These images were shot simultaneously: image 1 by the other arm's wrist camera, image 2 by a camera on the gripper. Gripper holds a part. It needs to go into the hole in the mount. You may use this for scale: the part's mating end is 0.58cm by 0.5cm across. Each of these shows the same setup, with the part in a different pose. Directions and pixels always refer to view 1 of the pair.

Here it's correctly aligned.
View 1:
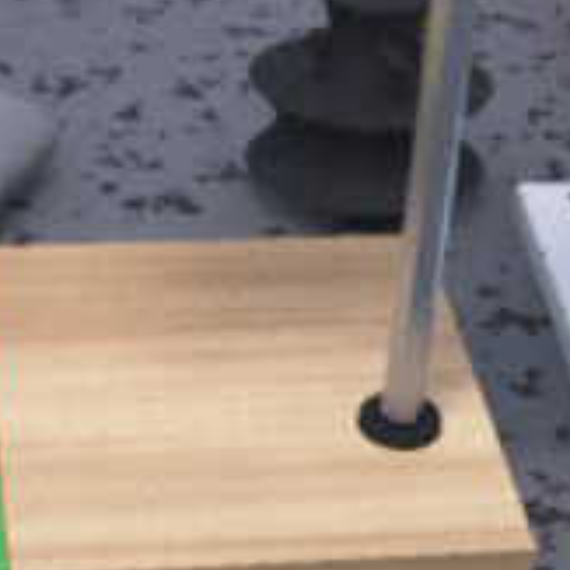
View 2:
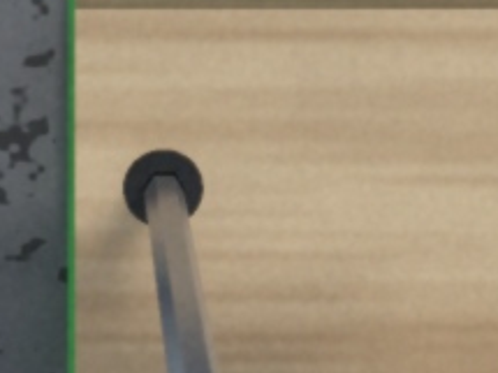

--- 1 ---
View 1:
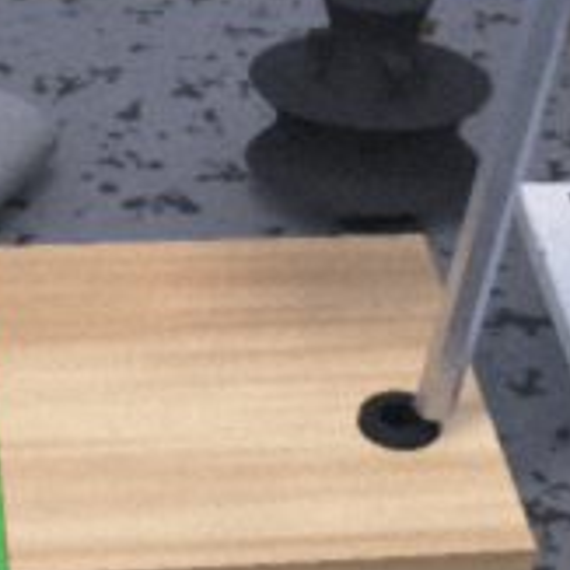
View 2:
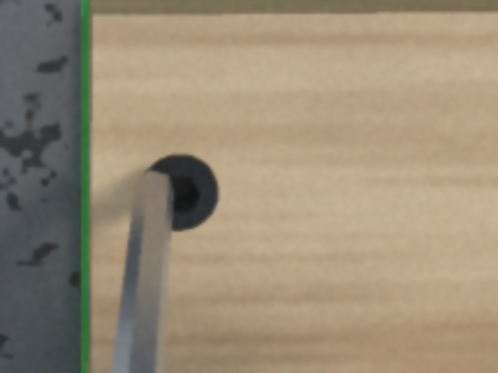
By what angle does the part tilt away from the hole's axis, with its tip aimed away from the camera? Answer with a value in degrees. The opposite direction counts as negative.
-2
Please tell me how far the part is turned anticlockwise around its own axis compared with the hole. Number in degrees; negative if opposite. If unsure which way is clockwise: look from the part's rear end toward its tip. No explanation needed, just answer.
-15
